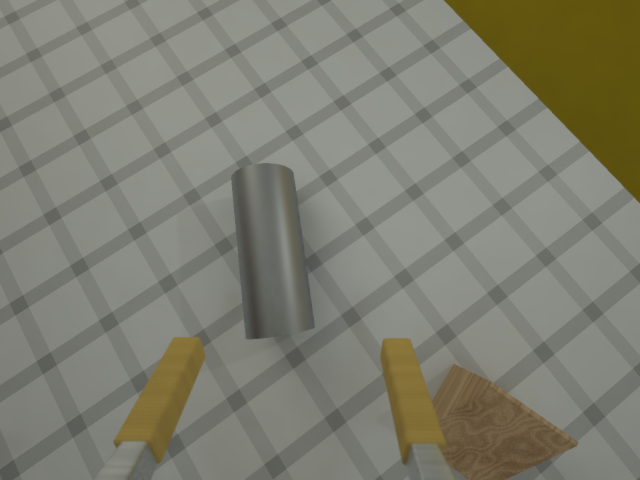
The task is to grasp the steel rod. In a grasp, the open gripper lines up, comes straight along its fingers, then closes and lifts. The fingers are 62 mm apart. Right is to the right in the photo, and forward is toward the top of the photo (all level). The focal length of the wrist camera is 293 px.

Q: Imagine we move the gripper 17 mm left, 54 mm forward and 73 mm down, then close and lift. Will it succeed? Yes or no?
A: Yes
